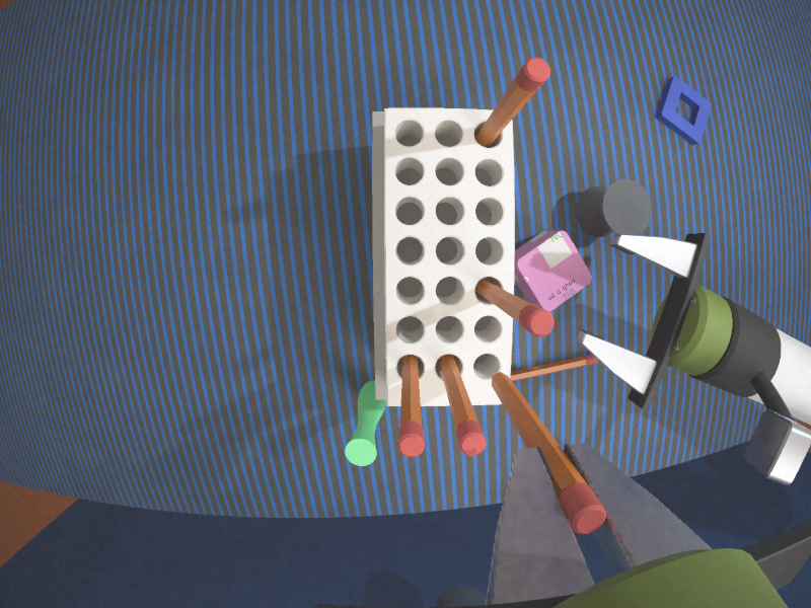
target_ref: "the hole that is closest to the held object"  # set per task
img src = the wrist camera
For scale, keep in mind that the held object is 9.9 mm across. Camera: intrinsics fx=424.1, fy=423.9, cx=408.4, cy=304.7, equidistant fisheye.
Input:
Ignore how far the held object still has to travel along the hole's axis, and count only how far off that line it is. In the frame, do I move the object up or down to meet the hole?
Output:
down
